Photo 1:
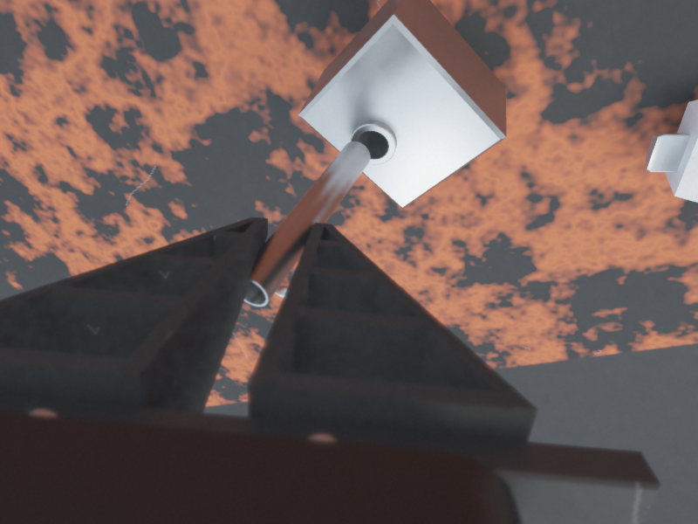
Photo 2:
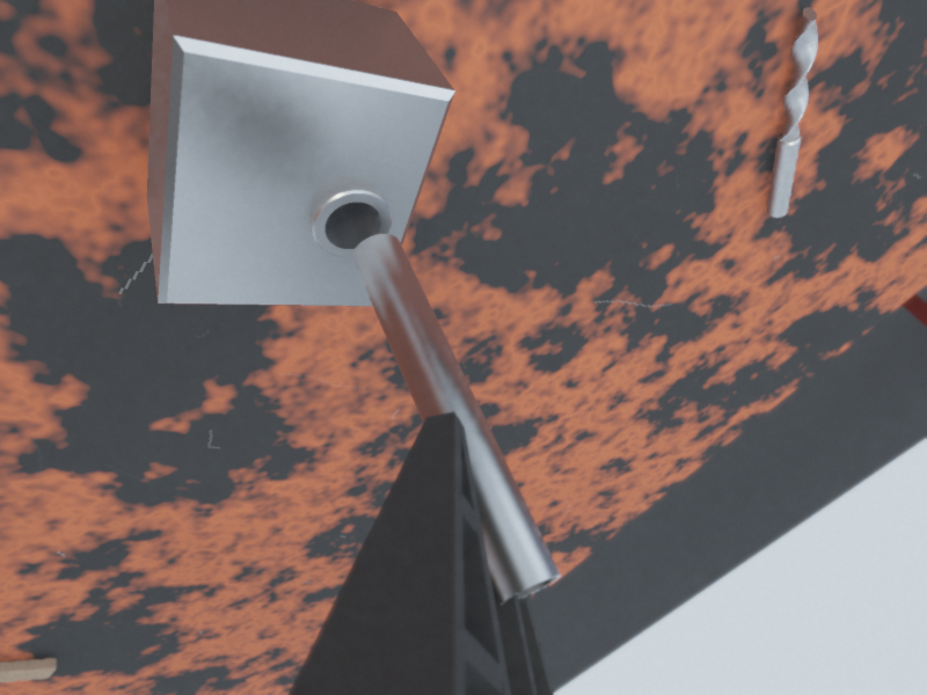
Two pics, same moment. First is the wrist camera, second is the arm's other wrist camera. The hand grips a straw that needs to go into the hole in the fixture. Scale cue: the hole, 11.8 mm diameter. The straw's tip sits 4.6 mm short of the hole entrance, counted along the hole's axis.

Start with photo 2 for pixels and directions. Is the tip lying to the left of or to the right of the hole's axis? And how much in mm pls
2.3 mm right
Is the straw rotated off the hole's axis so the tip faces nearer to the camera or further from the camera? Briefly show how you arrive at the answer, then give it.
If it were straight, the straw would be seen about 42° from end-on
It's seen about 53° from end-on
Its back end leans 53 - 42 = 11° further from the camera, so its tip points nearer to the camera
Answer: nearer
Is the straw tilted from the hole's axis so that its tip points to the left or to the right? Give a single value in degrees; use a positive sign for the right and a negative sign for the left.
-1
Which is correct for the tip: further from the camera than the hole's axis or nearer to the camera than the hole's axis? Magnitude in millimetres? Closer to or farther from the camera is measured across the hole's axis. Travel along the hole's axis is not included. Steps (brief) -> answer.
Photo 2: tip at (376, 251), hole at (353, 226)
Photo 1: tip at (356, 154), hole at (372, 145)
Let g be the gap along the axis, d the offset away from photo 2's camera, and s the offset to the right in photo 2
s ≈ 2.3 mm
In photo 2 it looks 6.5 mm out along the axis: 0.63 g + 0.78 d - 0.01 s = 6.5
In photo 1 it looks -4.4 mm across the axis (right is positive): -1.0 d + 0.09 s = -4.4
Solving: g = 4.7 mm, d = 4.6 mm
Answer: 4.6 mm further
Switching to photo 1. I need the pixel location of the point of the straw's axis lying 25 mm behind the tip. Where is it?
(327, 192)
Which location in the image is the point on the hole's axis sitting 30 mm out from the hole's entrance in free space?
(356, 195)
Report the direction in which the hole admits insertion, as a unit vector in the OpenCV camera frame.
[0.21, -0.69, 0.69]
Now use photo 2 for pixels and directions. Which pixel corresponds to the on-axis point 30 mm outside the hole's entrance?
(396, 327)
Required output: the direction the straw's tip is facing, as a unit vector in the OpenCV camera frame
[-0.40, -0.80, 0.45]
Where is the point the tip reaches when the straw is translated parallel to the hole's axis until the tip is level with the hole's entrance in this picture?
(370, 238)
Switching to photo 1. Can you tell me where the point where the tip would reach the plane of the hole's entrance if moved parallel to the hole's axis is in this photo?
(359, 147)
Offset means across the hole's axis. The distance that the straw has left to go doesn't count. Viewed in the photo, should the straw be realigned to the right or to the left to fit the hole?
Right
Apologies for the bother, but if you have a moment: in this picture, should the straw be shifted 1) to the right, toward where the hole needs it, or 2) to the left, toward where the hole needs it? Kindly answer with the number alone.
1
